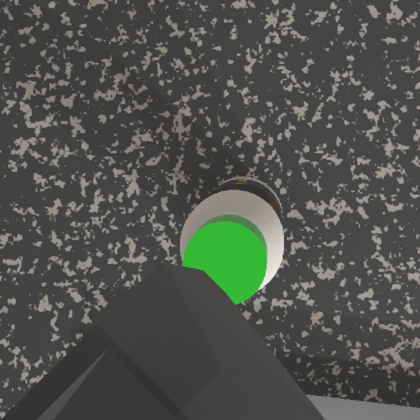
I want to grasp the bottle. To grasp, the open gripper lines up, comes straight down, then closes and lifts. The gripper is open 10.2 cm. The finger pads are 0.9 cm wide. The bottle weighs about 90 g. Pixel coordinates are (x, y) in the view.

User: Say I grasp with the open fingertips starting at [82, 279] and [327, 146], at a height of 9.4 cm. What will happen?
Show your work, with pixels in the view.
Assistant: Way in: clear.
The fingers overlap it by 2.4 cm from their tips.
They only catch its edge, so the first finger pushes it aside.
Answer: A finger catches its edge, and pushes it aside.
